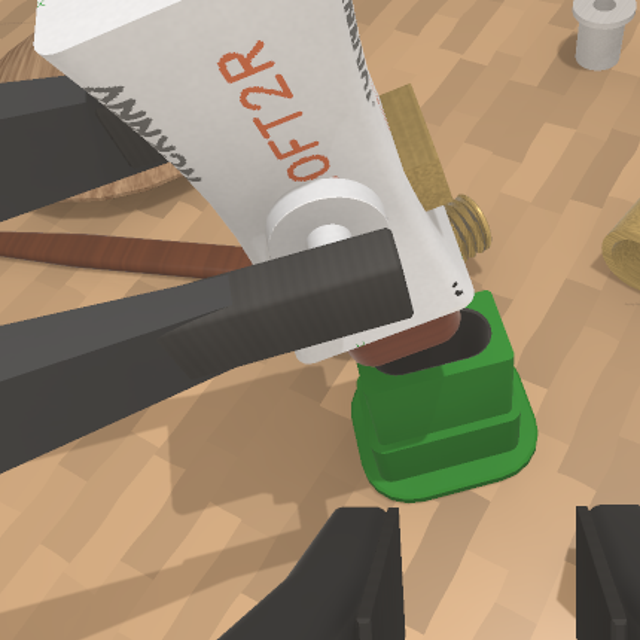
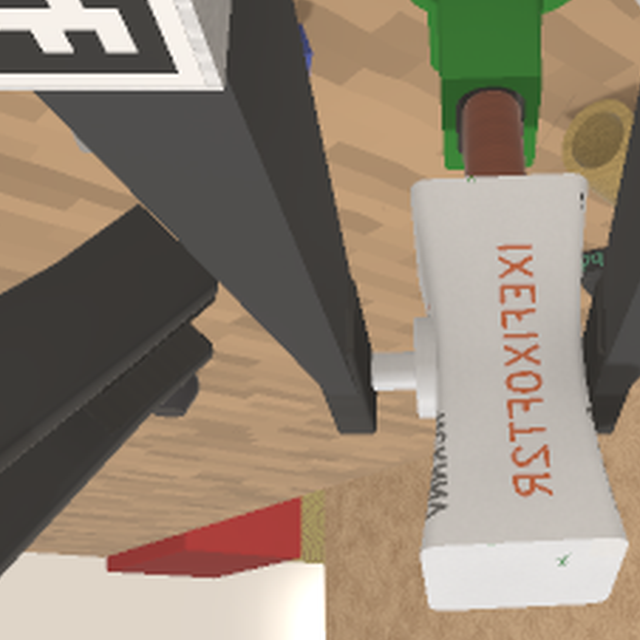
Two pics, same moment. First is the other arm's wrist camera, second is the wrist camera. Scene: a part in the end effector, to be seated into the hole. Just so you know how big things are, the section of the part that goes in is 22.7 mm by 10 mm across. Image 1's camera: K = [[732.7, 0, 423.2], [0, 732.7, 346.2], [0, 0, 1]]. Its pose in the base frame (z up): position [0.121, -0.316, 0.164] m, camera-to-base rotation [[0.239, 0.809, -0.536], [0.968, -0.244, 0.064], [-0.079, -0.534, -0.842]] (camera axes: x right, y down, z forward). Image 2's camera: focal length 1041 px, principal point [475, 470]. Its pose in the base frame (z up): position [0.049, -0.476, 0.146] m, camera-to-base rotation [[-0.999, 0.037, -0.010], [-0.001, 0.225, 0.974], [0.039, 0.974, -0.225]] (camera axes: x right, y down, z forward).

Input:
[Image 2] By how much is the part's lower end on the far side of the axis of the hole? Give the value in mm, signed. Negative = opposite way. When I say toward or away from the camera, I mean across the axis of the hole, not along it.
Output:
-4.4
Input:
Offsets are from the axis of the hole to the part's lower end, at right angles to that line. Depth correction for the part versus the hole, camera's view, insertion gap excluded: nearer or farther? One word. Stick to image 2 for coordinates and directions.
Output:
farther
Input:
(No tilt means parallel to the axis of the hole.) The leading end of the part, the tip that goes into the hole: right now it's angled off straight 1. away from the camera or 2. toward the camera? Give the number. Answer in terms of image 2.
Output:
1
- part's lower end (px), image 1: [405, 334]
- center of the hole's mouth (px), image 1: [429, 340]
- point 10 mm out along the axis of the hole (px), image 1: [425, 311]
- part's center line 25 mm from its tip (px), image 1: [363, 257]
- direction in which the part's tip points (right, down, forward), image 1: [0.26, 0.49, 0.83]
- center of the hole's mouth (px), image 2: [490, 126]
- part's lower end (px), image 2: [491, 135]
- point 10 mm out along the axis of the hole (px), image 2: [492, 176]
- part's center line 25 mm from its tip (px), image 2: [499, 252]
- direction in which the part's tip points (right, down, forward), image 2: [-0.05, -0.91, 0.40]
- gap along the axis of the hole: 4.4 mm
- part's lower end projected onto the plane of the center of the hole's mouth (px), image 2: [490, 112]
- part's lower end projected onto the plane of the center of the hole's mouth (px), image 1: [408, 346]
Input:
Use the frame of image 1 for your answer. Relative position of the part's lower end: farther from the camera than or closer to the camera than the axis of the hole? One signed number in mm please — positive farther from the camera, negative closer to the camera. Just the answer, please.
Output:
-0.6
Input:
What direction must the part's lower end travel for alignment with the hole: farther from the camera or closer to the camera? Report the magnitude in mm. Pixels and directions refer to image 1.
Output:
0.6 mm farther
